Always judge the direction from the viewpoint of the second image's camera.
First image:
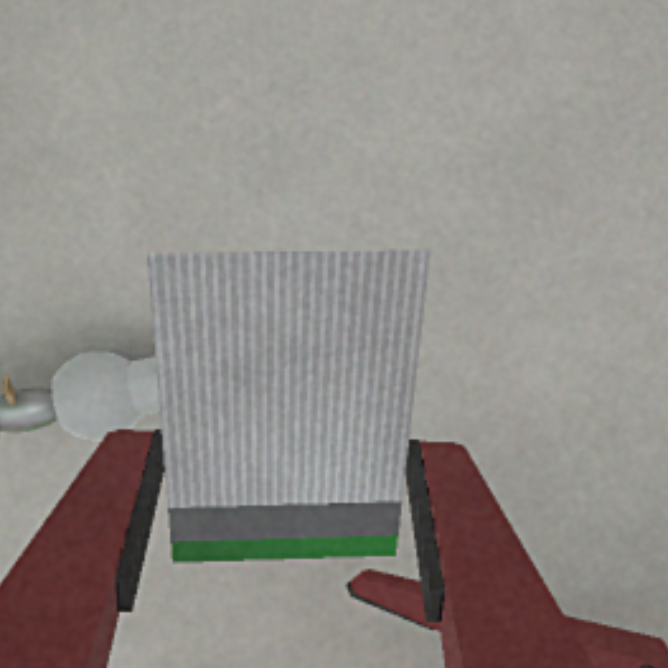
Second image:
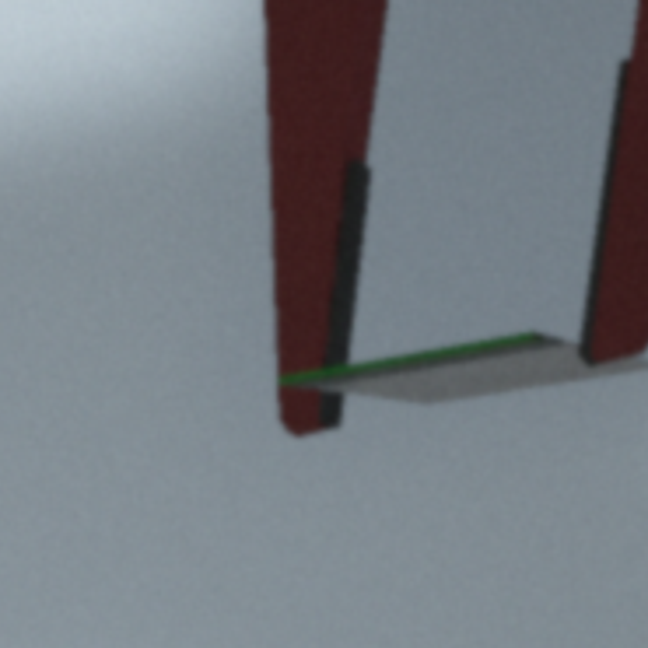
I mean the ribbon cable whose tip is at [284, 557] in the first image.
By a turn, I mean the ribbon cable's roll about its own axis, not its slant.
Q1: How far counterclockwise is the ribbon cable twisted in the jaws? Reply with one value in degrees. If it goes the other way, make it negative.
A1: -5
